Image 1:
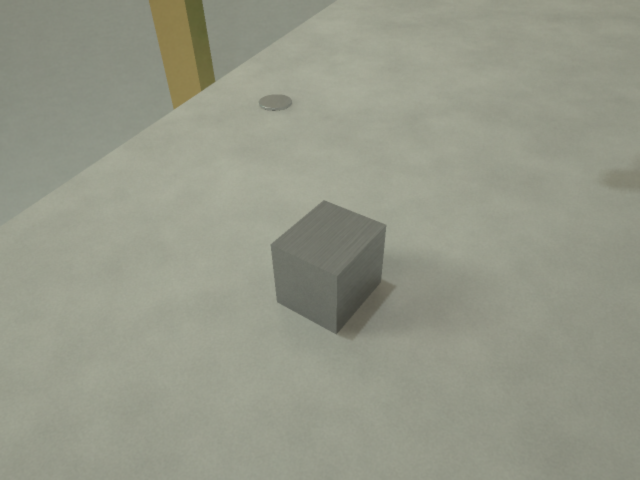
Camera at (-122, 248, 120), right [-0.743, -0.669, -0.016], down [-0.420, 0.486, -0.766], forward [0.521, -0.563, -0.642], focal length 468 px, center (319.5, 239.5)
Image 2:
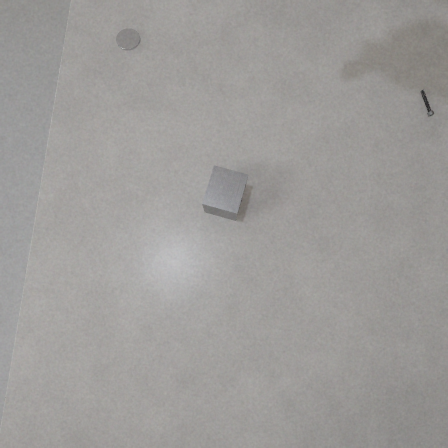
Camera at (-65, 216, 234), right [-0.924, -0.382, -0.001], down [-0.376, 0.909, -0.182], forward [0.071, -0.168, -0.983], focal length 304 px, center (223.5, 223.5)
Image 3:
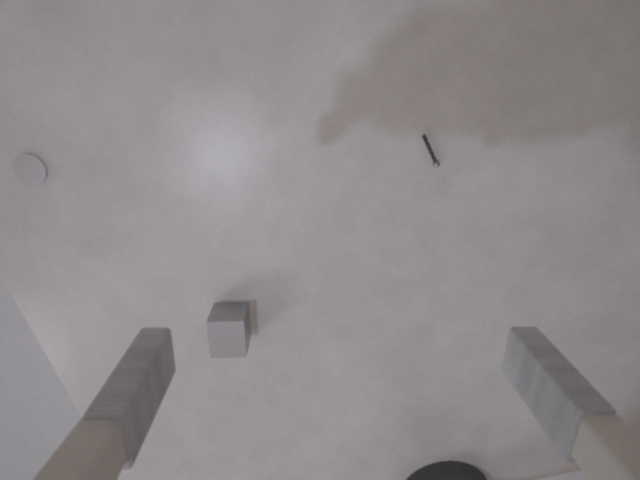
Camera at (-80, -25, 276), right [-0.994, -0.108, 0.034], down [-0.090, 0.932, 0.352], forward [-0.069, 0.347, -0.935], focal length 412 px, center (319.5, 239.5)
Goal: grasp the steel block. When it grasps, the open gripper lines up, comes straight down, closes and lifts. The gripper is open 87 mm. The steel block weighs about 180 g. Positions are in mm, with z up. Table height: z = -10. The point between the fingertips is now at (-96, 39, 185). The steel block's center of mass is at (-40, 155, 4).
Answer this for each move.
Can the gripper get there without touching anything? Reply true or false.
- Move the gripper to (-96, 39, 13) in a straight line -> true
